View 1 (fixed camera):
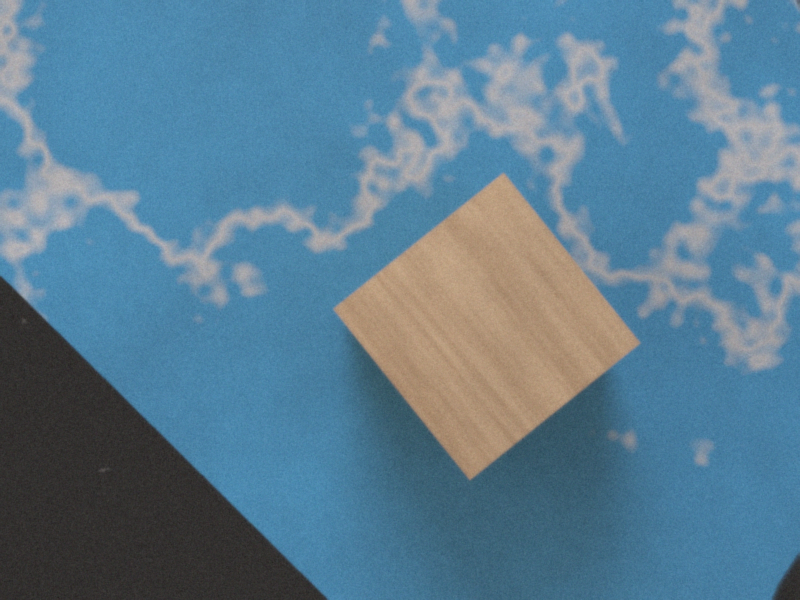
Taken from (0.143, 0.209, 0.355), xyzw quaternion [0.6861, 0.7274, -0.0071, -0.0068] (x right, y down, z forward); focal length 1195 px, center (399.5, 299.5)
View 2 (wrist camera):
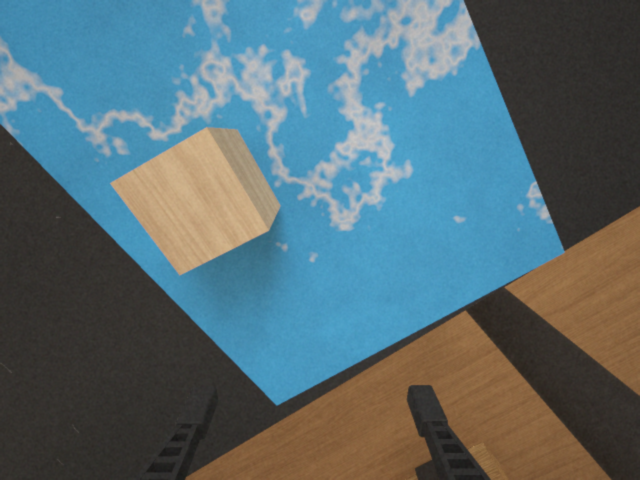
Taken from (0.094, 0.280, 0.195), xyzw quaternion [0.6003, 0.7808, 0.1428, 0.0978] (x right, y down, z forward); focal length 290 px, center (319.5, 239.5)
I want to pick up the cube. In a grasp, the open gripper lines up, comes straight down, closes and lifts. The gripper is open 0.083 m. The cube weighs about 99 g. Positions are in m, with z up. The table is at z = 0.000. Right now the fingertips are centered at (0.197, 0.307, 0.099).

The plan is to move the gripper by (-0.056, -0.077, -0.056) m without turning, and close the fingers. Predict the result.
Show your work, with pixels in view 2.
Open fingertips: (120, 199) and (278, 201)
Their height above the table: 0.043 m
Way in: clear.
The fingers overlap it by 0.012 m from their tips.
Width at the pads: 0.065 m
Once gripped, the pads press on it about 25° from head-on.
Weight: about 99 g
Center of mass: (210, 196), 0.001 m horizontally from the middle of where it's gripped
The pads can hold that.
Answer: It's held firmly, and lifts cleanly.

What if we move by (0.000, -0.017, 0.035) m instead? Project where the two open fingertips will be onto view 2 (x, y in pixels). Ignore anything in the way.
(130, 477) and (391, 474)

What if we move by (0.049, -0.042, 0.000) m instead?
(113, 453) and (288, 451)

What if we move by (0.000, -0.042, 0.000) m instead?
(117, 375) and (315, 374)

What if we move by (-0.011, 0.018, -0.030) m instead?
(273, 338) and (429, 337)
